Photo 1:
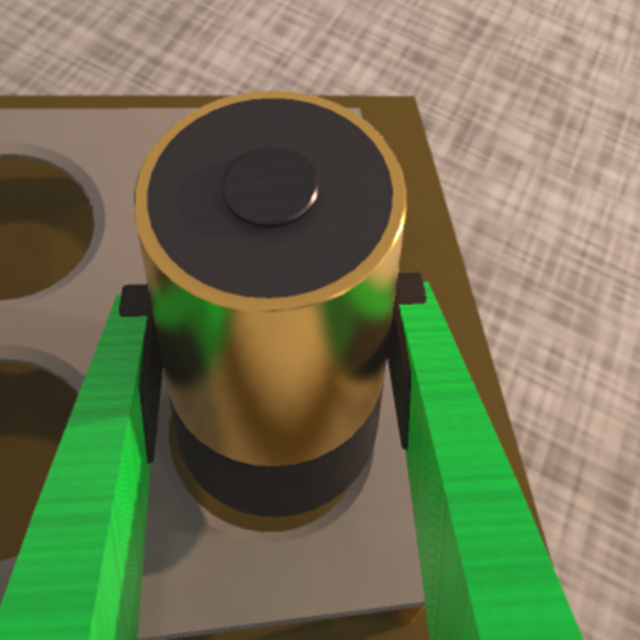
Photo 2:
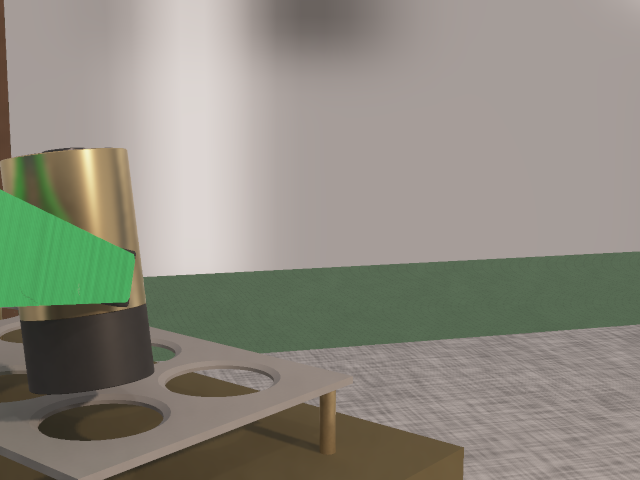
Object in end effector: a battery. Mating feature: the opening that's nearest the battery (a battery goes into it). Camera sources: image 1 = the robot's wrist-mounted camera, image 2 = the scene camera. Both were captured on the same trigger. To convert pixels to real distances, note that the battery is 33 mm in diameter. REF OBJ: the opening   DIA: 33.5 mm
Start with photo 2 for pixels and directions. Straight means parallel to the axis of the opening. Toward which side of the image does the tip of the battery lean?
Right
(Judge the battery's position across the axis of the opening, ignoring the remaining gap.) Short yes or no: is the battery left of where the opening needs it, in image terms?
Yes
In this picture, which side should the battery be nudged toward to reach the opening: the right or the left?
It should be nudged toward the right.
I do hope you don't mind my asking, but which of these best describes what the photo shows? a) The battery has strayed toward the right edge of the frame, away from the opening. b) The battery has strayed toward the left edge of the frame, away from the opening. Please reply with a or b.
b
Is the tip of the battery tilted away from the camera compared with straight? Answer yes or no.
no
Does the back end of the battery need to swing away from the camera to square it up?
No
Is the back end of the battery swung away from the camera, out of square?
Yes
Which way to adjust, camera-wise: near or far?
Far.
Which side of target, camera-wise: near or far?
Near.
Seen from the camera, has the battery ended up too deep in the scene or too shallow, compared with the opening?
Too shallow
